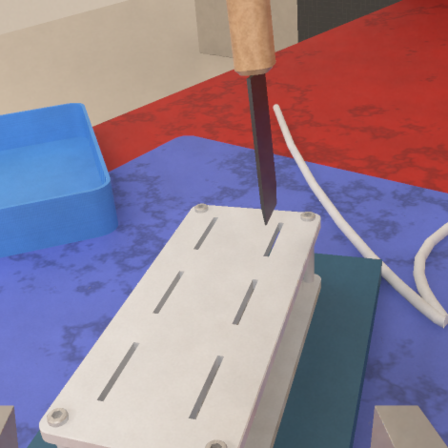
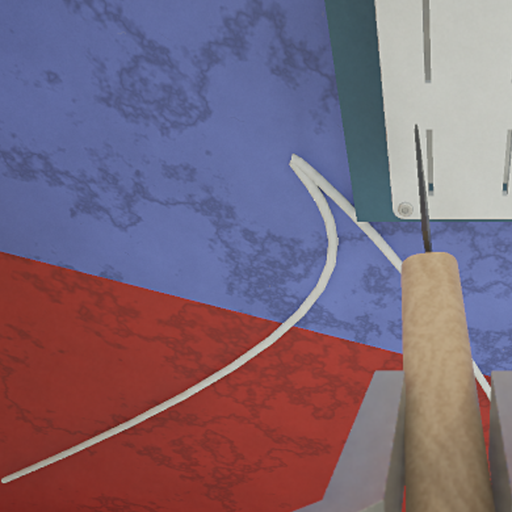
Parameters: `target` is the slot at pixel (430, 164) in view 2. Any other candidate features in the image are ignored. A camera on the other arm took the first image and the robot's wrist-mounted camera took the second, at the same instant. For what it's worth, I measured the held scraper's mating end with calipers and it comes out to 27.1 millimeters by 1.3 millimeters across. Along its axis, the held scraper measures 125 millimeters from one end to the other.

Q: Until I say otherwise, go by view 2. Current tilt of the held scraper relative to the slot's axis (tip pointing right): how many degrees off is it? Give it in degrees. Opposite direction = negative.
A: -6

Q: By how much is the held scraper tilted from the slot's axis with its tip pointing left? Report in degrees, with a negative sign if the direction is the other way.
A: +6

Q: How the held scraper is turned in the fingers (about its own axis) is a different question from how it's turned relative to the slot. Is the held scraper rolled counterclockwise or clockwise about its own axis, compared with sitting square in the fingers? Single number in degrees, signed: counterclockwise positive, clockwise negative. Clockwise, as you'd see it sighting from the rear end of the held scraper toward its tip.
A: +4

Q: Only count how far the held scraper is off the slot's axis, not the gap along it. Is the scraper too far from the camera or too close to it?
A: Too close to the camera, by 12 mm.

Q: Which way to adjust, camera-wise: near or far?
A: Far.

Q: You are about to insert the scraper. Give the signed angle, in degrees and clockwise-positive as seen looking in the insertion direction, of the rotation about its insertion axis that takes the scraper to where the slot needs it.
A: +4°

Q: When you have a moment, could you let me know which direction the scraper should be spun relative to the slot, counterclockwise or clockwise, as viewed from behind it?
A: Clockwise

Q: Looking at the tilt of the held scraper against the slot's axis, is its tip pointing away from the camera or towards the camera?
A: towards

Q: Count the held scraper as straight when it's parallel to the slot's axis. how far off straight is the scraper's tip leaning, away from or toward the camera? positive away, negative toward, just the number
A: -7°
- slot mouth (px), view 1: (274, 238)
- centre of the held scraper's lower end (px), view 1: (271, 214)
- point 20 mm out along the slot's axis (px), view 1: (272, 196)
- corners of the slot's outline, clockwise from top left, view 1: (278, 222), (284, 222), (268, 256), (263, 256)
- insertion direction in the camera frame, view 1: [0.10, 0.87, 0.49]
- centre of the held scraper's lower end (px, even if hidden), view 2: (420, 154)
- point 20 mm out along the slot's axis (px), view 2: (428, 189)
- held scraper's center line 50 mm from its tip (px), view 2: (429, 258)
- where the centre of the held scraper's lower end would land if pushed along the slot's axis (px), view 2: (422, 134)
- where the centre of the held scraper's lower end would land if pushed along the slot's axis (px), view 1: (272, 254)
